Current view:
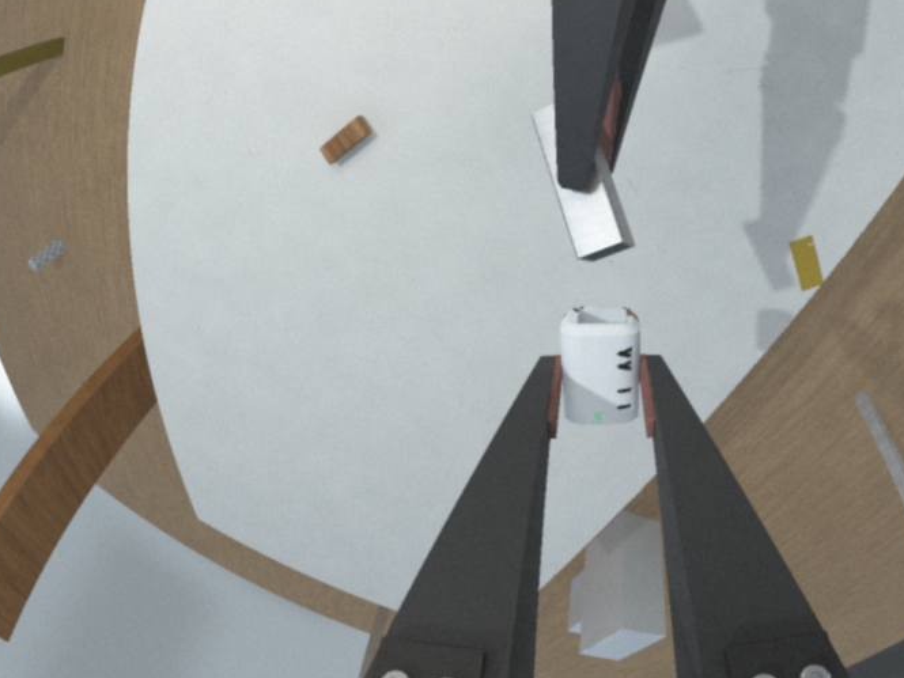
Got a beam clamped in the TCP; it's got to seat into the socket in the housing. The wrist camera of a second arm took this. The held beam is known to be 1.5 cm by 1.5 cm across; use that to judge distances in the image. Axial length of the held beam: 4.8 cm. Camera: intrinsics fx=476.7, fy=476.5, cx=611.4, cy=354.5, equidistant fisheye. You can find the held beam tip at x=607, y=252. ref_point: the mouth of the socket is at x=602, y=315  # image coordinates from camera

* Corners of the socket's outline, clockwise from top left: x=578, y=309, x=625, y=308, x=628, y=323, x=576, y=323

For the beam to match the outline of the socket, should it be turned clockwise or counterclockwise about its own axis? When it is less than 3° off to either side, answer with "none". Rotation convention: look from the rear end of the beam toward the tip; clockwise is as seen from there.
Counterclockwise

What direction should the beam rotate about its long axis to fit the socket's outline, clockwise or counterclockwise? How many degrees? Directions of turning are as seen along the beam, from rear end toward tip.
Counterclockwise, 15°

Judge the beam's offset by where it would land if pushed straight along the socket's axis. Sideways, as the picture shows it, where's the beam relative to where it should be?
Too far right

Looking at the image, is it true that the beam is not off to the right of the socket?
No
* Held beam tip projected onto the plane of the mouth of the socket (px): x=607, y=319

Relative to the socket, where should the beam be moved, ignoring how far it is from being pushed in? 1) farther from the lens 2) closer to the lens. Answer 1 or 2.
1

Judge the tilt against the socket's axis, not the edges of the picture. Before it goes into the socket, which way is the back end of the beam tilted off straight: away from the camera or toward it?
The back end is tilted 20° away from the camera.

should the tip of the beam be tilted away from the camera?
yes
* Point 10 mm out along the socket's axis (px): x=602, y=284
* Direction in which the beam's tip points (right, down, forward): [0.31, 0.95, 0.03]

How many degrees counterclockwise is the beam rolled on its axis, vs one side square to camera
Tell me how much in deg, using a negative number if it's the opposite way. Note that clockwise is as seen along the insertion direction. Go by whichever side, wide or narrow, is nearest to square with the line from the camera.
-14

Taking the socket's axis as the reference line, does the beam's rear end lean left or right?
Left

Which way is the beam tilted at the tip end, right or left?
Right
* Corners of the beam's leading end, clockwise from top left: x=575, y=258, x=624, y=240, x=636, y=246, x=592, y=262
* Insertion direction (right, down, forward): [0.00, 0.93, 0.37]
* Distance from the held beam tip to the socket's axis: 3.8 mm
